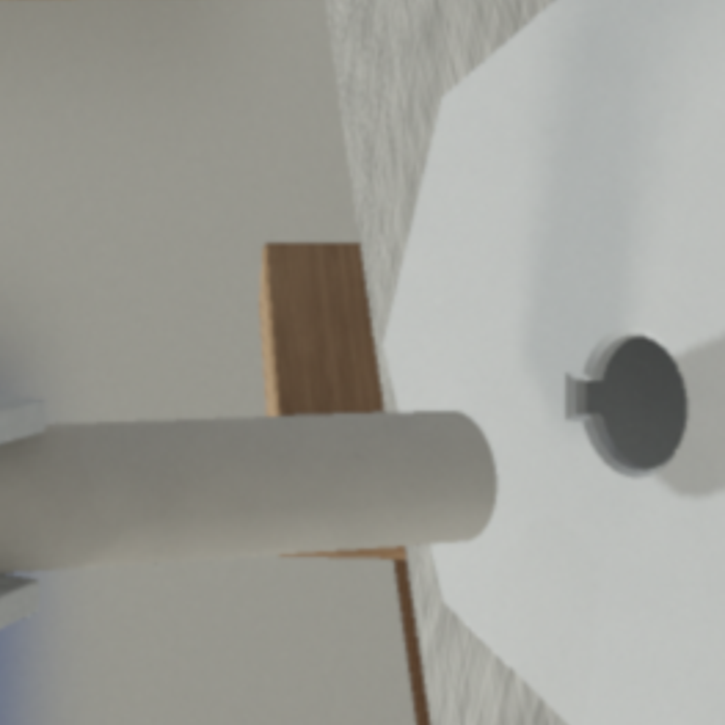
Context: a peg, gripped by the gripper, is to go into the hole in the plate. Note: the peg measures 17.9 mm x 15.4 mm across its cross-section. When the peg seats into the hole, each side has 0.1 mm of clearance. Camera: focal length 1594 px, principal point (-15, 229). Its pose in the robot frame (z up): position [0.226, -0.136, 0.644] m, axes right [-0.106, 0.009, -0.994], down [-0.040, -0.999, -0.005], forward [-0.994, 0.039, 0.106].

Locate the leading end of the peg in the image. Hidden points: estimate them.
(455, 475)
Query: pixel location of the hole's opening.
(631, 402)
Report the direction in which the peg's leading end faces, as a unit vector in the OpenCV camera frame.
[0.94, 0.01, 0.34]
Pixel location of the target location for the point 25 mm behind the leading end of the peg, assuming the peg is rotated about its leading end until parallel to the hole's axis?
(269, 482)
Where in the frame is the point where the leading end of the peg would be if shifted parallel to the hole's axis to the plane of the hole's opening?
(566, 471)
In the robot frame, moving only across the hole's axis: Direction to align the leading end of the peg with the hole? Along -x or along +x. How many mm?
10.0 mm +x
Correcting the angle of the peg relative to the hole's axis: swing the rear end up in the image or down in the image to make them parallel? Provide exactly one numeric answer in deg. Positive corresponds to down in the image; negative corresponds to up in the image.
-1
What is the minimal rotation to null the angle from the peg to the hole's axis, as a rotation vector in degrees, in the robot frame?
[-1, 0, 0]
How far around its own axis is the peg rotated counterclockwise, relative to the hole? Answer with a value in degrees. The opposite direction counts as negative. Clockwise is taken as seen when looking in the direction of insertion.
-4
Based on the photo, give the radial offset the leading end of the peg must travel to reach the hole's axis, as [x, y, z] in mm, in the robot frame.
[10.0, 9.2, -4.9]
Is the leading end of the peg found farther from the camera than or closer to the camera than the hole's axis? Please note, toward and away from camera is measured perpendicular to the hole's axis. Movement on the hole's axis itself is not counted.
farther
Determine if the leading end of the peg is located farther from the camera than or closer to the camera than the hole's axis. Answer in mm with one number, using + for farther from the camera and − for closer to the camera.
12.0
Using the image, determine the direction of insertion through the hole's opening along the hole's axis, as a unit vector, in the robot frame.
[-0.44, 0.00, -0.90]
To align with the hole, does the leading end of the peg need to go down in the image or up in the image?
up
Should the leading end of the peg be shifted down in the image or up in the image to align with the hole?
up
